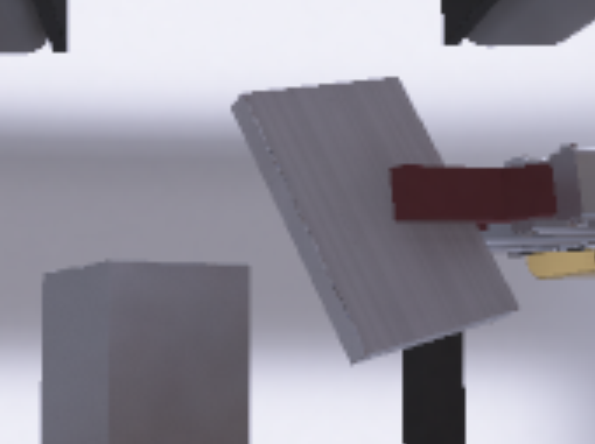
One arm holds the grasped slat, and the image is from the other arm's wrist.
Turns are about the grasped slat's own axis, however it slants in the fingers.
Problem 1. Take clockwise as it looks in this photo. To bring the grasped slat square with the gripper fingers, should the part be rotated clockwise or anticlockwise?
Clockwise

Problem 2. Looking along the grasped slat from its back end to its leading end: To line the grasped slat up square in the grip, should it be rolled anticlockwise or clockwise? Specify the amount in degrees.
Anticlockwise, 18°
